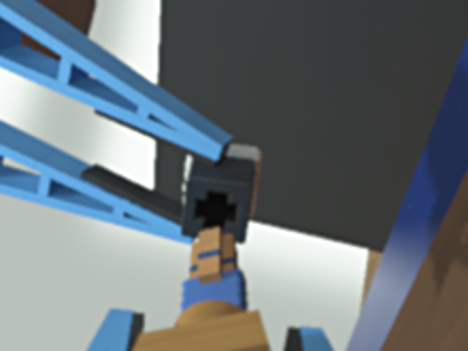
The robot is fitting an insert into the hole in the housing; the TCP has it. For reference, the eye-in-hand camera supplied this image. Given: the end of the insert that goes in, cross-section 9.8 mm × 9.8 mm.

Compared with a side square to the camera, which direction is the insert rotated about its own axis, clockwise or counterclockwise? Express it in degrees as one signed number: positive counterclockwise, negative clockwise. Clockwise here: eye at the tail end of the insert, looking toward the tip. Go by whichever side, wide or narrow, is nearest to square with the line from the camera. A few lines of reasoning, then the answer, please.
Across its tip, its midline runs from (197, 248) to (231, 240)
Square to the camera, that would run from (197, 244) to (232, 244)
So it's rolled about 15° counterclockwise
So: 15

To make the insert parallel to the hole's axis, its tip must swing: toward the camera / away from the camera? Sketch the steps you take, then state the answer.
Tip at (214, 244)
30 mm back along its center line: (214, 326)
If it were straight, that would be at (203, 318)
The difference has a component of 6.4 px away from the camera
At about 4.28 px/mm, that's 6.4 / 4.28 = 1.5 mm
Its tail end leans asin(1.5 / 30) = 3° that way, so its tip points toward the camera
So: Away

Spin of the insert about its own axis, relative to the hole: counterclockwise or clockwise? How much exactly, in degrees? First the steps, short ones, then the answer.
Across its tip, its midline runs from (197, 248) to (231, 240)
Matched to the hole, that would run from (197, 242) to (232, 245)
So it's rolled about 21° counterclockwise
So: Counterclockwise, 21 deg

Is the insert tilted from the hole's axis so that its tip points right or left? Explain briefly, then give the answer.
Tip at (214, 244)
30 mm back along its center line: (214, 326)
If it were straight, that would be at (203, 318)
The difference has a component of 12.4 px right
At about 5.18 px/mm, that's 12.4 / 5.18 = 2.4 mm
Its tail end leans asin(2.4 / 30) = 5° that way, so its tip points left
So: Left
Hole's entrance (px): (216, 211)
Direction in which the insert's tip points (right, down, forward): [0.05, -0.49, 0.87]
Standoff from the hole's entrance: 19.9 mm
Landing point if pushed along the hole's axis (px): (220, 207)
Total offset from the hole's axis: 1.7 mm
